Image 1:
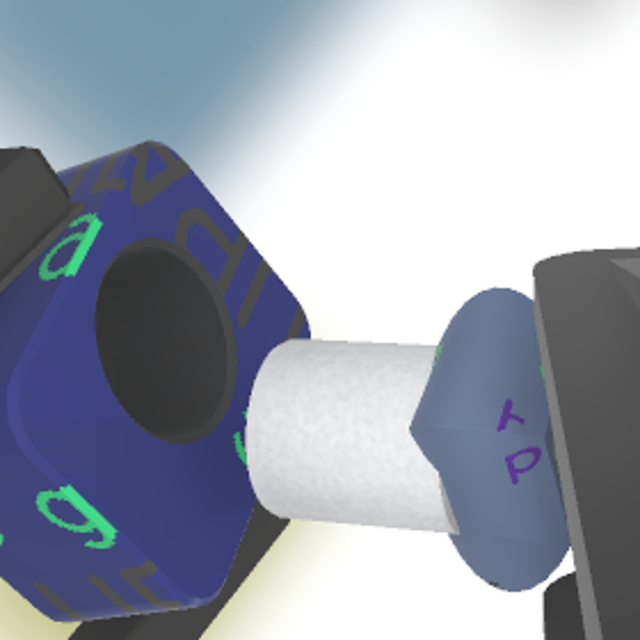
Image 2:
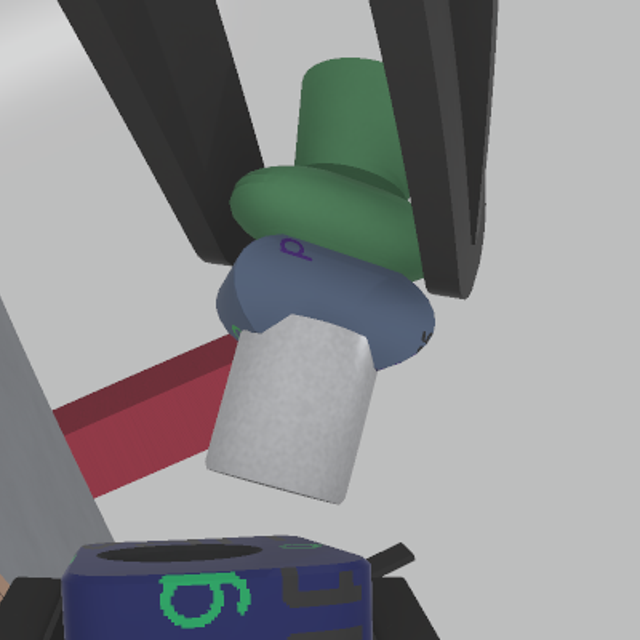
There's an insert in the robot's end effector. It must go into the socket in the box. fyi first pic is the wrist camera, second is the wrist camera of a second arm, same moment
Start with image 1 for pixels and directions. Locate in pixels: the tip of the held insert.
(283, 427)

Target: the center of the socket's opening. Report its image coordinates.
(169, 340)

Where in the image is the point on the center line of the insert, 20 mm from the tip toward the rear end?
(456, 439)

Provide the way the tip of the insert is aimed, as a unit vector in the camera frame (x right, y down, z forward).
[-0.93, -0.04, 0.37]

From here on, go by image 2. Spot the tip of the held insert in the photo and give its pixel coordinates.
(273, 487)

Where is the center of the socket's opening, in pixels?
(179, 552)

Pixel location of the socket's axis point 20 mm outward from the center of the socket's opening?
(174, 408)

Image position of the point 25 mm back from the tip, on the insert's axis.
(319, 312)

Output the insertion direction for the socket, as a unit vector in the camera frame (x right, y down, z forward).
[0.04, 0.99, -0.09]

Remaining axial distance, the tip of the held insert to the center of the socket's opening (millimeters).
8.6 mm

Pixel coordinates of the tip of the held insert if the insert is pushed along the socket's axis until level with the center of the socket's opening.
(275, 550)

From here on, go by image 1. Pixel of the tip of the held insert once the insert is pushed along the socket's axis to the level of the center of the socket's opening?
(224, 439)

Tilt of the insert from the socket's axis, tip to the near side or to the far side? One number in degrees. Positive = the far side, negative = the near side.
-11

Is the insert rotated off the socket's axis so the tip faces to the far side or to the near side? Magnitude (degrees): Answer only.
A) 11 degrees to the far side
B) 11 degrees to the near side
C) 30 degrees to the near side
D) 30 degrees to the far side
B

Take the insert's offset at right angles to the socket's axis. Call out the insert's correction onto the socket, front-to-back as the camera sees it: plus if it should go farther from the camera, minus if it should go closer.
-5.5 mm

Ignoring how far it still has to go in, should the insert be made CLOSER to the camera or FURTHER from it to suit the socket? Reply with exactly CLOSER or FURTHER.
CLOSER
